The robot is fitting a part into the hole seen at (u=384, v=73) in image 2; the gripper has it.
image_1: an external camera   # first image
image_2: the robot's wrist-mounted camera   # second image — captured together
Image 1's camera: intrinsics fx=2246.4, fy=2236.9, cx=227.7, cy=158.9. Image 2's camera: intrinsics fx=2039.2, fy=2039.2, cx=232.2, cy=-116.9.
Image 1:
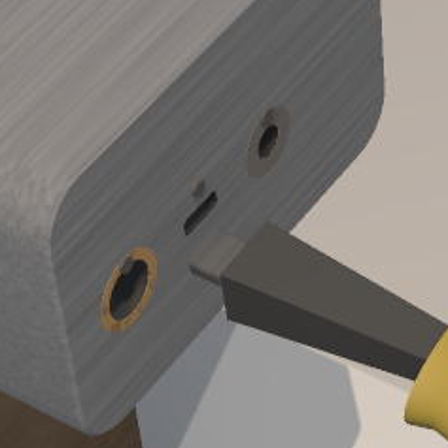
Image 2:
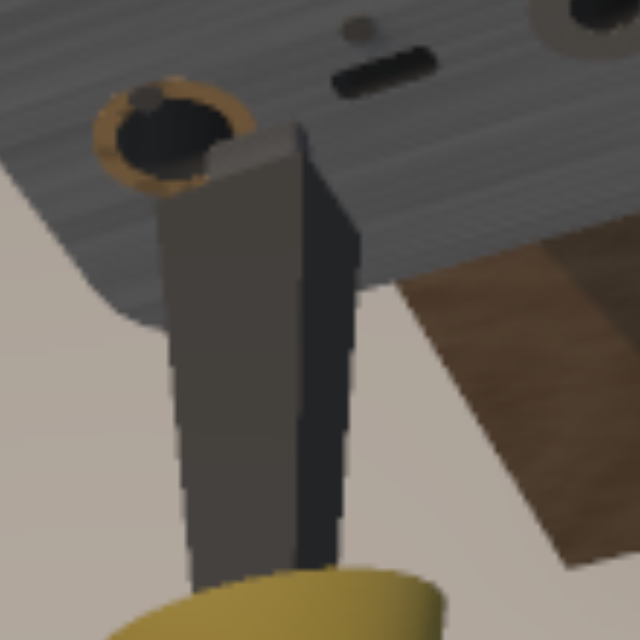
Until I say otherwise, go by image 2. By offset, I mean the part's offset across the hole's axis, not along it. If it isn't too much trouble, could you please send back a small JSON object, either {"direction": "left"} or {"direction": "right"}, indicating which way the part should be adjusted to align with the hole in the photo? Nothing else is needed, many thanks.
{"direction": "right"}
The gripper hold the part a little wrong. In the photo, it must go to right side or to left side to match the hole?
Right side
